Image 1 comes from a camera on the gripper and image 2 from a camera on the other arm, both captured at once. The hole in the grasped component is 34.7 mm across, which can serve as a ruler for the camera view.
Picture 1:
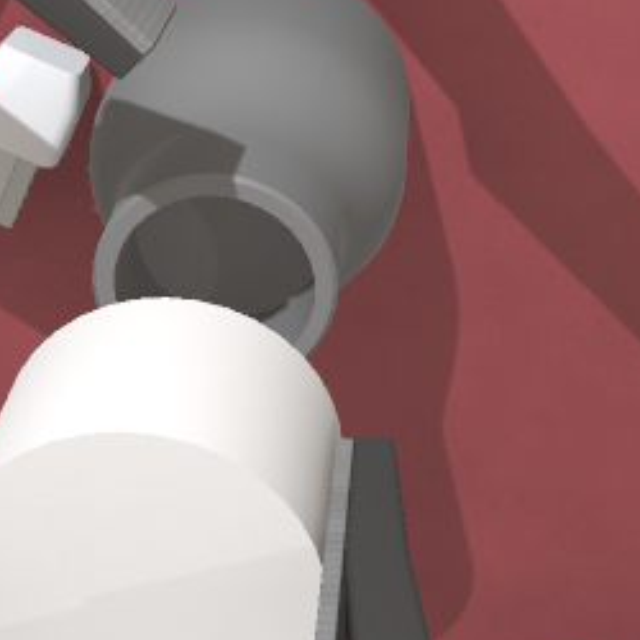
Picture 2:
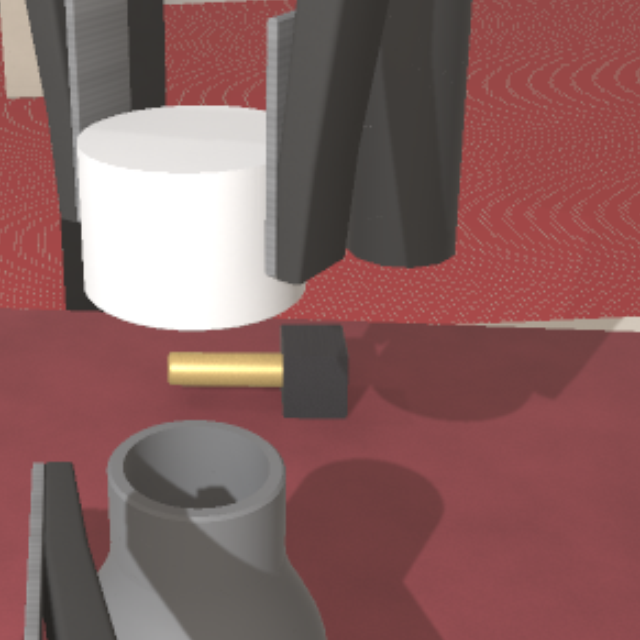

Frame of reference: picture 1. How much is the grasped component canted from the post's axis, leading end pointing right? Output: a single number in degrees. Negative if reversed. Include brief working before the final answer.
Leading end at [173, 446]
20 mm back along its center line: [143, 556]
If it were straight, that would be at [143, 556]
The difference has a component of 0.0 px right
At about 9.8 px/mm, that's 0.0 / 9.8 = 0.0 mm
Its back end leans asin(0.0 / 20) = 0° that way
Answer: 0
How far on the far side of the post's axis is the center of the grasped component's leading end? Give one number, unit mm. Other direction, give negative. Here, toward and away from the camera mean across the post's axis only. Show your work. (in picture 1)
Picture 1: leading end at [173, 446], post at [214, 287]
Picture 2: leading end at [193, 281], post at [195, 465]
Let g be the gap along the axis, d the offset away from picture 1's camera, and s the offset to the right in picture 1
s ≈ 0.3 mm
In picture 1 it looks 18.5 mm out along the axis: 0.49 g + 0.87 d = 18.5
In picture 2 it looks 31.4 mm out along the axis: 0.84 g + 0.32 d + 0.44 s = 31.4
Solving: g = 37.1 mm, d = 0.4 mm
Answer: +0.4
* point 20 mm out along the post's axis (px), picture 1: [193, 363]
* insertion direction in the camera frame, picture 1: [0.00, -0.35, 0.94]
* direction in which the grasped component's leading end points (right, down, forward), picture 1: [0.00, -0.35, 0.94]
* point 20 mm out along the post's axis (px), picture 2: [194, 370]
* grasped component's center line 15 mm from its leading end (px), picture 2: [192, 201]
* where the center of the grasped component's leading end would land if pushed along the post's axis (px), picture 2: [197, 463]
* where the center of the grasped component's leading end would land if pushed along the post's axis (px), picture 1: [215, 291]
